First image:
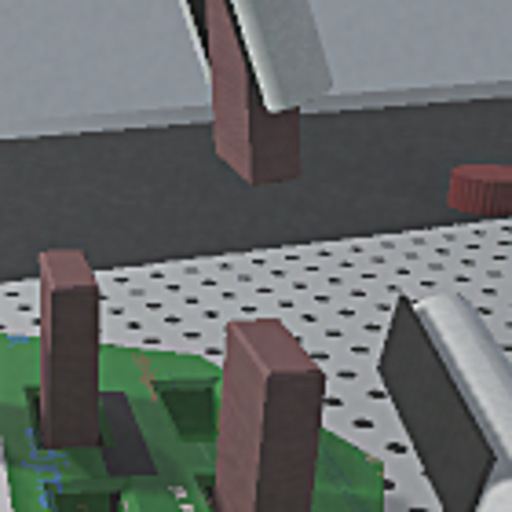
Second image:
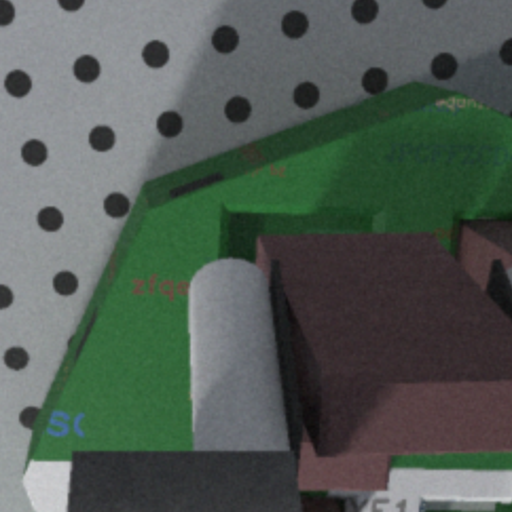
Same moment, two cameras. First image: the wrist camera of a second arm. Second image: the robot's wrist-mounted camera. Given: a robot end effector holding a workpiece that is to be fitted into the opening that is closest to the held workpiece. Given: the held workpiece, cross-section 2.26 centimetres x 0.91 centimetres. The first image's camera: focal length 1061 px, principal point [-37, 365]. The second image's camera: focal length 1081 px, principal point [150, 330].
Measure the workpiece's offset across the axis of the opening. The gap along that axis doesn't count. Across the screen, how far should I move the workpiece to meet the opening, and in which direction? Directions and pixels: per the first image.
7 mm to the left
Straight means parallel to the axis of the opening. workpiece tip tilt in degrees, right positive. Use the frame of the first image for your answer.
7
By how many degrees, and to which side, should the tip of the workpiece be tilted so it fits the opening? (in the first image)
7° to the left
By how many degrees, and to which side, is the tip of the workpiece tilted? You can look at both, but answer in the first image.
7° to the right
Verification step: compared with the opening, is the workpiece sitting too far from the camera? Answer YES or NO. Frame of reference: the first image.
YES
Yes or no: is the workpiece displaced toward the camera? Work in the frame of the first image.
No
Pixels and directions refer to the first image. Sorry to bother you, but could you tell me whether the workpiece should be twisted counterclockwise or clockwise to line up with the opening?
Clockwise
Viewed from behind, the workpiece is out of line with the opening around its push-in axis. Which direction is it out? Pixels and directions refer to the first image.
Counterclockwise
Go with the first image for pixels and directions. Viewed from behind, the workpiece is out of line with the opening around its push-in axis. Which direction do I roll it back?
Clockwise
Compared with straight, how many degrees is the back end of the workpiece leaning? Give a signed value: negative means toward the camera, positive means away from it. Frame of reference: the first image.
-5°
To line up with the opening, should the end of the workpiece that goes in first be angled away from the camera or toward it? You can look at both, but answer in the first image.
toward
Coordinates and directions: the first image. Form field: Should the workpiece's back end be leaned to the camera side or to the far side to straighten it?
The back end should be leaned 5° to the far side.
